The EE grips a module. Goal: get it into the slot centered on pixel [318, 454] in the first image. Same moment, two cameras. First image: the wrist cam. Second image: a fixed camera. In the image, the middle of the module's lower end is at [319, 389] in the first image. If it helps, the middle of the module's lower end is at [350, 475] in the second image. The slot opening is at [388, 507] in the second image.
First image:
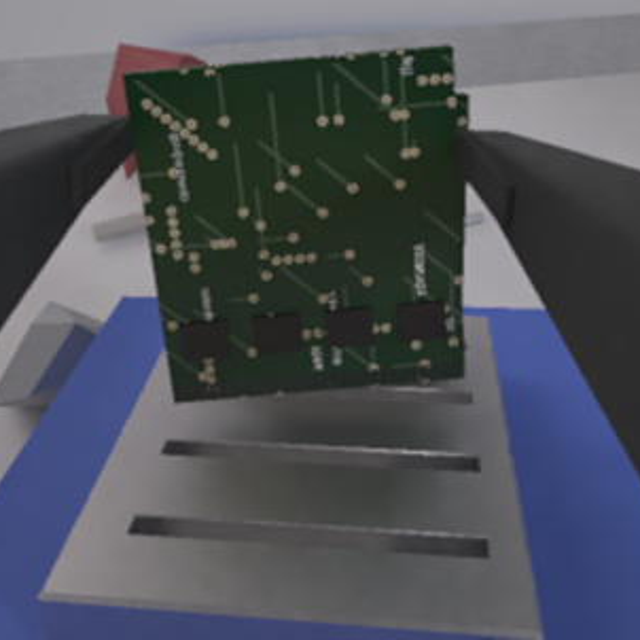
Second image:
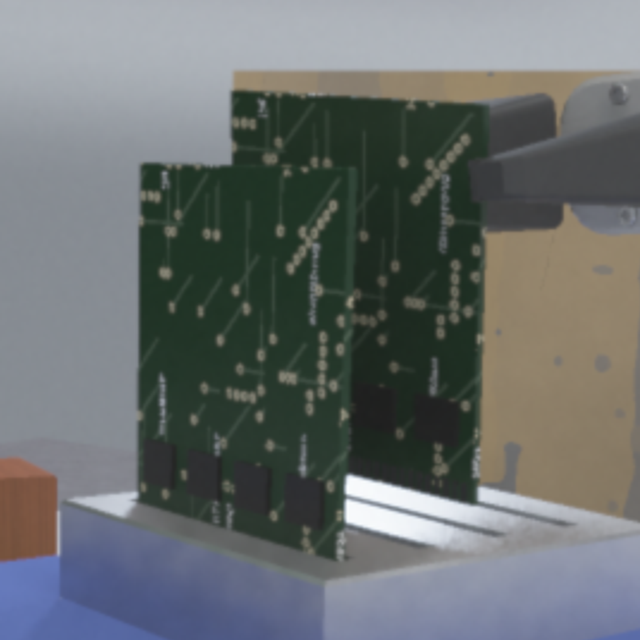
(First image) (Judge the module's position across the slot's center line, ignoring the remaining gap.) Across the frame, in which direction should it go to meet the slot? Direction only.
left
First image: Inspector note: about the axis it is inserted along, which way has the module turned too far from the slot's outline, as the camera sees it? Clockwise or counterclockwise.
counterclockwise
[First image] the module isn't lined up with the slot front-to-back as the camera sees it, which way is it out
back, away from the camera
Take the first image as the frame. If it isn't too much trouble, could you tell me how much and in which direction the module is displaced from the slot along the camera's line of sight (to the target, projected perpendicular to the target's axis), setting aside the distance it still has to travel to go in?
10 mm away from the camera
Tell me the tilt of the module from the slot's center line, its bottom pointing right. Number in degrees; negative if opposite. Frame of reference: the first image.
2.5
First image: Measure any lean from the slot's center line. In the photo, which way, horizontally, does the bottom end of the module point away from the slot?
Right
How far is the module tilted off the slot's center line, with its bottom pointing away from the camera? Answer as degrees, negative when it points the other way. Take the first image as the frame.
-5.2
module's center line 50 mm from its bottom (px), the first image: [296, 150]
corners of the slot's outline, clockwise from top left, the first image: [167, 439], [478, 455], [480, 471], [161, 453]
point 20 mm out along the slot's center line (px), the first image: [314, 367]
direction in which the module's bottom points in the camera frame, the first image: [0.08, 0.96, 0.26]
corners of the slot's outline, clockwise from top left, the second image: [282, 483], [296, 481], [509, 534], [494, 536]
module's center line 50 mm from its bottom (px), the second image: [351, 196]
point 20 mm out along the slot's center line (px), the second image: [392, 400]
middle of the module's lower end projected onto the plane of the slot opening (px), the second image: [349, 512]
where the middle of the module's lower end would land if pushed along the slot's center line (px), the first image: [321, 417]
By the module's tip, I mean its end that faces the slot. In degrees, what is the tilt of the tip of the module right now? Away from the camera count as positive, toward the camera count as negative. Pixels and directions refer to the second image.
+5.5°
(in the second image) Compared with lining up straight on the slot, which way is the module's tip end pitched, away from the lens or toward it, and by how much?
Away from the lens, 5.5°
